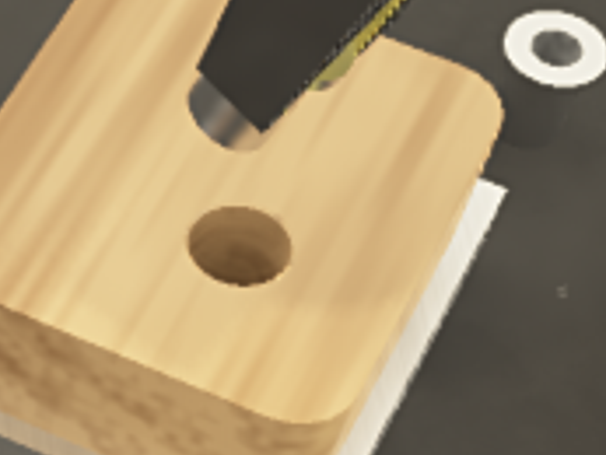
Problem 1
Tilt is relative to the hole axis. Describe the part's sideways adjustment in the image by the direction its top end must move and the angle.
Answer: Left, 20°
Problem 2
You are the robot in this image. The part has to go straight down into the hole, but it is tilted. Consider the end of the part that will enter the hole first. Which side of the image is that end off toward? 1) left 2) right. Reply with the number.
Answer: 1
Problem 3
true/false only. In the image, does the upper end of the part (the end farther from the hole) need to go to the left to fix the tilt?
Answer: true
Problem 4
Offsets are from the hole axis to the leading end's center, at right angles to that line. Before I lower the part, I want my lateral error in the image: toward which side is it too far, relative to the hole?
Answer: The left.
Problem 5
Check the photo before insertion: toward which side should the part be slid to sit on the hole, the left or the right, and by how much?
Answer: The right, 6.7 mm
